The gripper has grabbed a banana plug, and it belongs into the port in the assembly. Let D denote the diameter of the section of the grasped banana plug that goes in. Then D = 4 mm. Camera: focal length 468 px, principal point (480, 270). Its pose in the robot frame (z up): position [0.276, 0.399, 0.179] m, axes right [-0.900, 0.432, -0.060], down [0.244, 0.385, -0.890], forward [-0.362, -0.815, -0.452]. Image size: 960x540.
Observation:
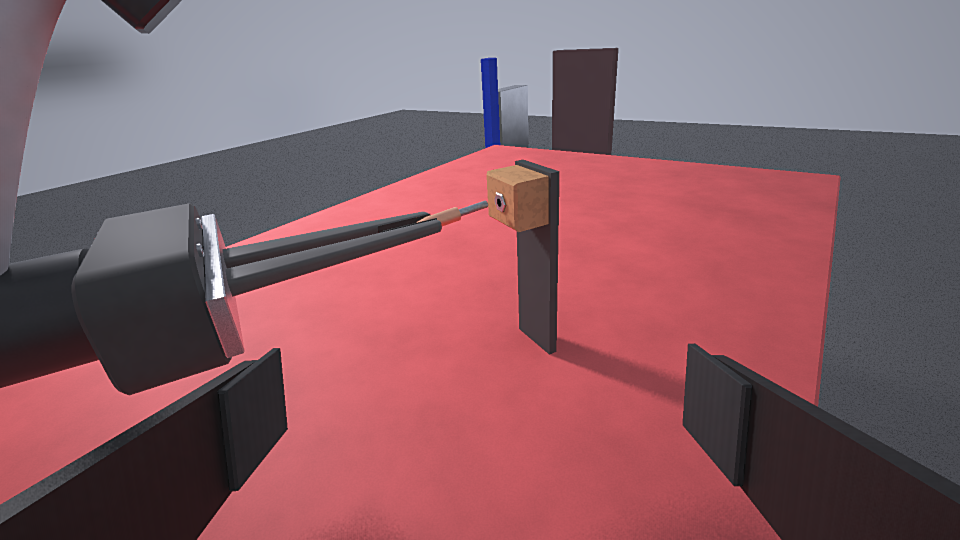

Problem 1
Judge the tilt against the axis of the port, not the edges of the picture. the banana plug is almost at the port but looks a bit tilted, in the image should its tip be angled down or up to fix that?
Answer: its tip should be angled down.
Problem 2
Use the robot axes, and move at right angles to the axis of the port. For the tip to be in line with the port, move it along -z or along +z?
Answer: +z
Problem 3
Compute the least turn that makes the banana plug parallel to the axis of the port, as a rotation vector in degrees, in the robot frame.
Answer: [0, -5, -1]
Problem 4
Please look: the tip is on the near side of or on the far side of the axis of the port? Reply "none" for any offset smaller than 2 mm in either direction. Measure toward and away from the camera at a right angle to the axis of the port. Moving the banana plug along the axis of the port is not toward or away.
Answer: Far side
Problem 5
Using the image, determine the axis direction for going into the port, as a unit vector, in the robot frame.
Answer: [-1.00, -0.06, 0.00]
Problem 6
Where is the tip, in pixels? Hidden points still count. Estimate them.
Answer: (487, 203)
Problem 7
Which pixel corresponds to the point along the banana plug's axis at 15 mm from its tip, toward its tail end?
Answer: (462, 212)
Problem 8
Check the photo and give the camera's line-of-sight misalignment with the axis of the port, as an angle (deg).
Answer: 61
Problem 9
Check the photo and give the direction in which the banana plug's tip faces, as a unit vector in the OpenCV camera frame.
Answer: [0.86, -0.34, 0.38]
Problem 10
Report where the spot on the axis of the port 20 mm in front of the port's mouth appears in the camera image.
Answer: (465, 210)
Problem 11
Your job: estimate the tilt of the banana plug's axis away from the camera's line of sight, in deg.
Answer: 64
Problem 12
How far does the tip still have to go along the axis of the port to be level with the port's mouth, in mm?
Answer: 4 mm
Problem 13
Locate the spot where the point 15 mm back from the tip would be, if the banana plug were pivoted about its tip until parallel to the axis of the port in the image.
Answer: (462, 209)
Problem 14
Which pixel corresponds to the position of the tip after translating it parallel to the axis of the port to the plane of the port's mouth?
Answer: (493, 202)
